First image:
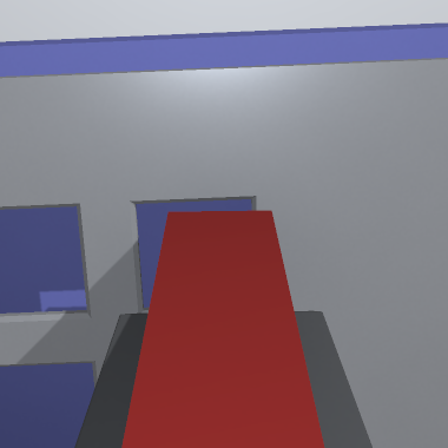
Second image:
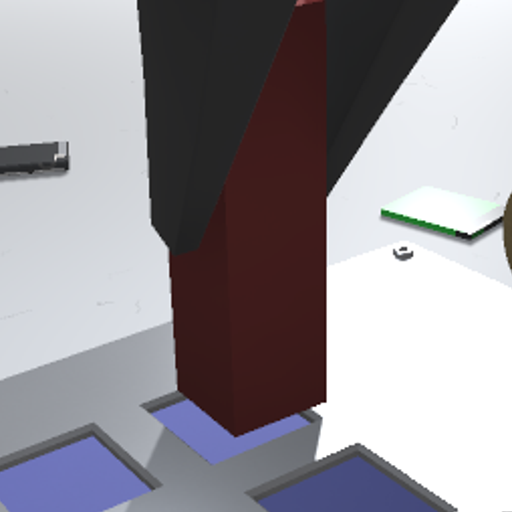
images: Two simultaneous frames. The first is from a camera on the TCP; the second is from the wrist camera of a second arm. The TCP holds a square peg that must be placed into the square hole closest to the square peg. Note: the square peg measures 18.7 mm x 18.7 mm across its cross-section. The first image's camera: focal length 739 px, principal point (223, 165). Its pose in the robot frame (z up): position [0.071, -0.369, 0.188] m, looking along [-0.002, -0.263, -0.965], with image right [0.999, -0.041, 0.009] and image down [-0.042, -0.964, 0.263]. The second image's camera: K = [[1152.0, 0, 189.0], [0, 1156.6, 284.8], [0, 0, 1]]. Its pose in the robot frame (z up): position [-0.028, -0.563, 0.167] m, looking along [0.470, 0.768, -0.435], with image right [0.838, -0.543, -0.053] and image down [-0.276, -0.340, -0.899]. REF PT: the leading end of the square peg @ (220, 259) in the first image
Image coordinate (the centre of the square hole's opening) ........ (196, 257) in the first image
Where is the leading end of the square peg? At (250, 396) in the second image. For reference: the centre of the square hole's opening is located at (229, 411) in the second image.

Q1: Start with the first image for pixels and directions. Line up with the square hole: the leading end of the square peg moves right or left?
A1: Left
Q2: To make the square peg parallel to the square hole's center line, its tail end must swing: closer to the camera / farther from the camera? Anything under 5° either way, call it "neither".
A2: neither
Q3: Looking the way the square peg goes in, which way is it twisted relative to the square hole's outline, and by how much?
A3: Clockwise, 2°
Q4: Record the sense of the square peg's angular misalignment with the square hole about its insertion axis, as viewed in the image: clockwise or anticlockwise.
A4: clockwise
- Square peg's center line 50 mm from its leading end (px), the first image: (222, 422)
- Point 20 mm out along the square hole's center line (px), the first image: (192, 305)
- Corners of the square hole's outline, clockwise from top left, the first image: (134, 205), (251, 200), (255, 307), (142, 312)
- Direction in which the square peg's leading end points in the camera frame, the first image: [-0.01, -0.26, 0.96]
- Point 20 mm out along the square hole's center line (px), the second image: (225, 307)
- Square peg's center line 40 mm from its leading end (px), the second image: (243, 179)
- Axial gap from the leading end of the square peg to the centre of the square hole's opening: 1 mm
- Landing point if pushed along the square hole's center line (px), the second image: (250, 402)
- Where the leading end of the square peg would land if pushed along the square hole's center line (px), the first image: (220, 256)
